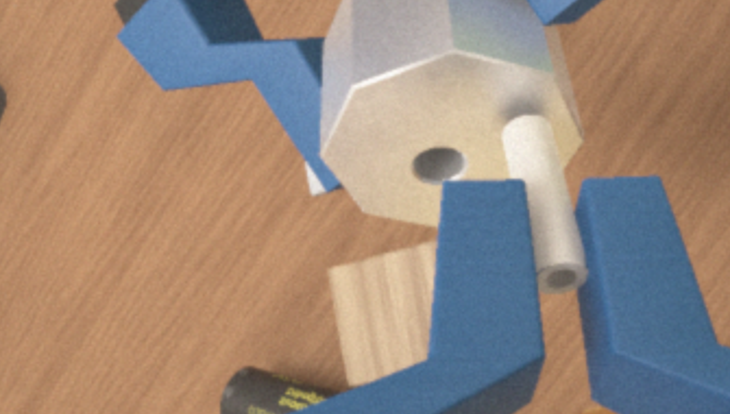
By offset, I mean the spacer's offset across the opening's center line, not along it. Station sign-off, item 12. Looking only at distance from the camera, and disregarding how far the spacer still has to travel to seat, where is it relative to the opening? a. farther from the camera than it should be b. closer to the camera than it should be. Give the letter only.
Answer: b
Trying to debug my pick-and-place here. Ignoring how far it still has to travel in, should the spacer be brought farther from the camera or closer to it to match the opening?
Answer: Farther
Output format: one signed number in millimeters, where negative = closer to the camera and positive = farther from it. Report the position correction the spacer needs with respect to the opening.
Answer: 5.7
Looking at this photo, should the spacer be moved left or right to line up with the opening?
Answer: It should be moved left.
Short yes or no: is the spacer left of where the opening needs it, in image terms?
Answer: No
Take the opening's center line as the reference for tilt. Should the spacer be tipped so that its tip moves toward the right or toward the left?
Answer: Its tip should move toward the right.
